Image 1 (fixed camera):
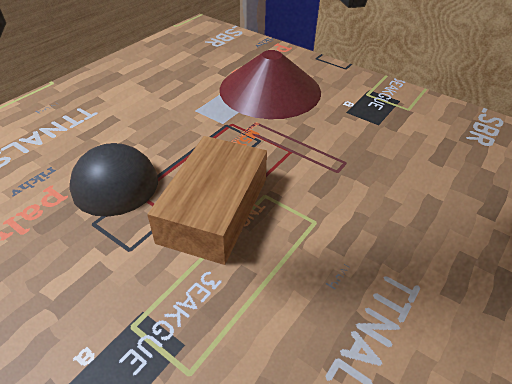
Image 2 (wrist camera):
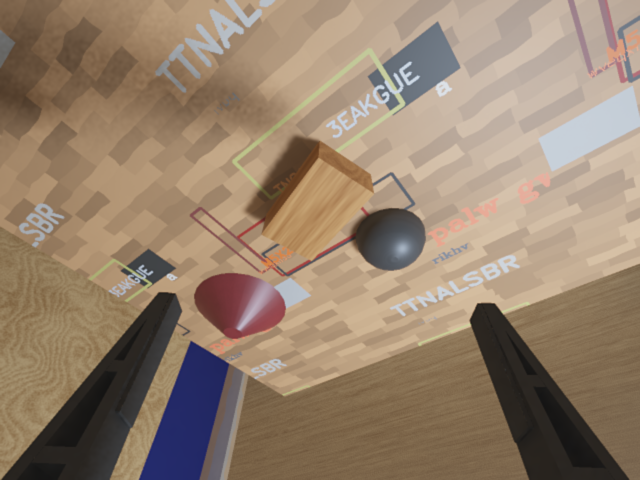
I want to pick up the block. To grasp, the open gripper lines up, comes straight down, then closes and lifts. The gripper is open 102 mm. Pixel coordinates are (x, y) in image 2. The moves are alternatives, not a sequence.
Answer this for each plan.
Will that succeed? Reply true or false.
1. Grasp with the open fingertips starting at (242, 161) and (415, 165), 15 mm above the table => false
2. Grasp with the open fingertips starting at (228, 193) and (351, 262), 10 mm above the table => true
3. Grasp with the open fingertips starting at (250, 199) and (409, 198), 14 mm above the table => true
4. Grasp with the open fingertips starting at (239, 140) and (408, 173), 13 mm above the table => false
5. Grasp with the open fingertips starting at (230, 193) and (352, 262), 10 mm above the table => true
